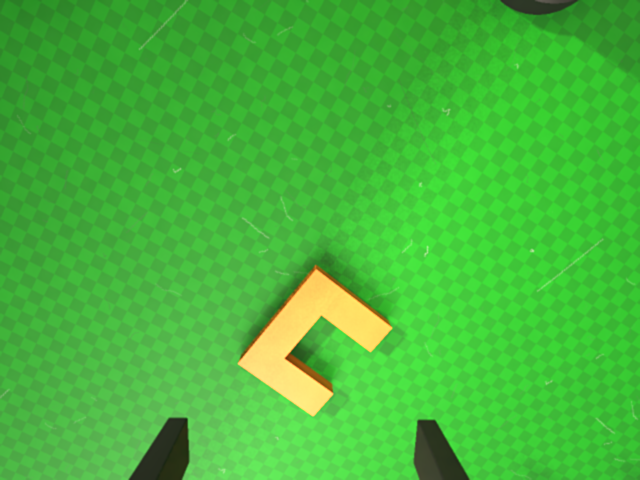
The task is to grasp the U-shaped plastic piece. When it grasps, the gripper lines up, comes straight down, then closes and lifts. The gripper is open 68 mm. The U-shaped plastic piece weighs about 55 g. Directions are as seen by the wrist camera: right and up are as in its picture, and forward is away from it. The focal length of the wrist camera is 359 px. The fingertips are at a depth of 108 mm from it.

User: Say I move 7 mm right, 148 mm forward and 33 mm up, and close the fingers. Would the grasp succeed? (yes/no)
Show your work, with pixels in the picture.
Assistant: Open fingertips: (275, 277) and (370, 279)
Their height above the table: 16 mm
Way in: clear.
Between the pads: nothing. They close 2 mm short of it.
Answer: no
